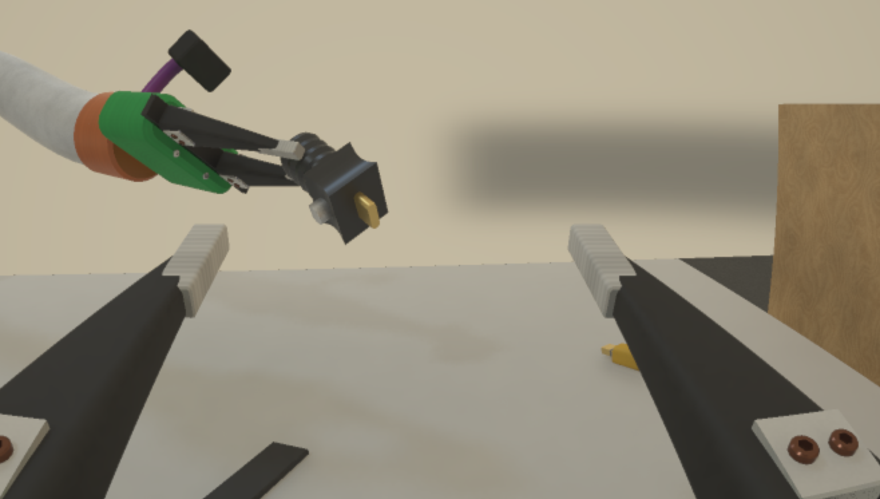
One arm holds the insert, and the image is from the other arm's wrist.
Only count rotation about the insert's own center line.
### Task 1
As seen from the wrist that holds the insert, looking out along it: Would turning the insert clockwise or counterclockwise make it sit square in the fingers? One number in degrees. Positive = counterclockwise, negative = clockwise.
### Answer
-19
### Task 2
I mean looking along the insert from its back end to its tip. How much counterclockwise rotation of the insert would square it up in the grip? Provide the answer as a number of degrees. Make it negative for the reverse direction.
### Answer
-19
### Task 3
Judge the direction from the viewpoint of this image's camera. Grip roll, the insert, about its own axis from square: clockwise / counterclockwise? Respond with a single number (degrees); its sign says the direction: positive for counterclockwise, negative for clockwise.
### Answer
-19
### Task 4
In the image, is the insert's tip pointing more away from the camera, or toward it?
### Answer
toward
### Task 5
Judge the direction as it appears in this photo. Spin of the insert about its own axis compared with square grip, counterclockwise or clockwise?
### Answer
clockwise
